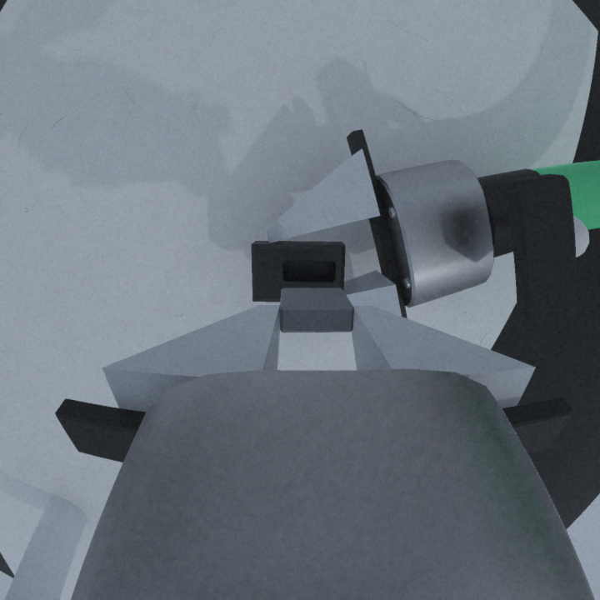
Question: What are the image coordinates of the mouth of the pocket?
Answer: (309,271)

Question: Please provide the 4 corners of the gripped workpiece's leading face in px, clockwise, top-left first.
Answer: (283,289), (339,289), (339,307), (283,307)

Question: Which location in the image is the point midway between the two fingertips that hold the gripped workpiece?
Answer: (315,314)

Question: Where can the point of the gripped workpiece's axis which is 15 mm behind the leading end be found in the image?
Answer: (314,310)

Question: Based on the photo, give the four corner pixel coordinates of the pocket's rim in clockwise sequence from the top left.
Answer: (282,260), (335,261), (335,282), (282,281)

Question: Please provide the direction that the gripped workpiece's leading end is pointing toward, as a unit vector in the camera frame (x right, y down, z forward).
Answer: [-0.04, -0.27, 0.96]

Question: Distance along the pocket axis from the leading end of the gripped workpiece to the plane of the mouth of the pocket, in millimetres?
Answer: Unclear when looking along the axis: roughly 21 to 37 mm. A side view would settle it.

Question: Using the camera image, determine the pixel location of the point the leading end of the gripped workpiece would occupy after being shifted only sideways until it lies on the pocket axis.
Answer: (310,286)

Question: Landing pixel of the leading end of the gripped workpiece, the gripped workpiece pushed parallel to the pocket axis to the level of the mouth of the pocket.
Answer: (309,281)

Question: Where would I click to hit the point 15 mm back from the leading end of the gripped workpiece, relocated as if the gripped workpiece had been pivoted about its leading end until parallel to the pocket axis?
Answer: (313,310)

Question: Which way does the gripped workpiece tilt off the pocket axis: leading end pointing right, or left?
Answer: left

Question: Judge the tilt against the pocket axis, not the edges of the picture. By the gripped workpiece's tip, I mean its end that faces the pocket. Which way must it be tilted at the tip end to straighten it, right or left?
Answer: right

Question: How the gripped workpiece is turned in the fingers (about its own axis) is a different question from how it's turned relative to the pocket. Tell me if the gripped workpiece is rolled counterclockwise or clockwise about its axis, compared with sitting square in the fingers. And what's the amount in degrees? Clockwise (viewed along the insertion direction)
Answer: 0°

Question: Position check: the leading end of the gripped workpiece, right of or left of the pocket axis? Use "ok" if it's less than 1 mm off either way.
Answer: ok

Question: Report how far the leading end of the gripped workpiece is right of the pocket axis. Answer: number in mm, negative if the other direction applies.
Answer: 0

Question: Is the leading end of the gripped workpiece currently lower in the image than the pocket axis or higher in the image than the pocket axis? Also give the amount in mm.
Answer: lower, 5 mm

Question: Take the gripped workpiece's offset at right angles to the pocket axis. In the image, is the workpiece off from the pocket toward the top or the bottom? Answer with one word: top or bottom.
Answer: bottom
